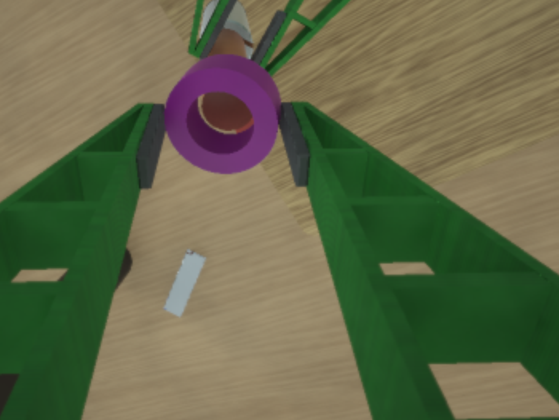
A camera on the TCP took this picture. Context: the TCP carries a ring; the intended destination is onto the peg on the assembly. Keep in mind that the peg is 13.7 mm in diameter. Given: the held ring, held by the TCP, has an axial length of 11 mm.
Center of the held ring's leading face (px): [228, 105]
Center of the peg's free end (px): [228, 106]
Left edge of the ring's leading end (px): [177, 103]
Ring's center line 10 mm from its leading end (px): [220, 122]
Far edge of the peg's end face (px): [229, 130]
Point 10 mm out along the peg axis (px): [229, 122]
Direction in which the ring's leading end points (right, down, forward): [0.17, -0.43, 0.88]
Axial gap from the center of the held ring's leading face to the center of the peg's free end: 5.0 mm
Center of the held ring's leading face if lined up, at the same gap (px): [228, 114]
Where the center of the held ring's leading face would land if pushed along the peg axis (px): [228, 97]
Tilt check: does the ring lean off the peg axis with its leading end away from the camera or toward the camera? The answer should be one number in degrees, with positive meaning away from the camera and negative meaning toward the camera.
0
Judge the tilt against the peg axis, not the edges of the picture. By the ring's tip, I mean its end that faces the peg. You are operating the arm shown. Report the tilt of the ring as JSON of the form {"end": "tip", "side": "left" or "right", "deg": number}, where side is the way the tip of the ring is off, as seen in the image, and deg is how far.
{"end": "tip", "side": "right", "deg": 11}
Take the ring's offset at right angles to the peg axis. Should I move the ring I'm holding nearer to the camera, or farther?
I should move it farther.
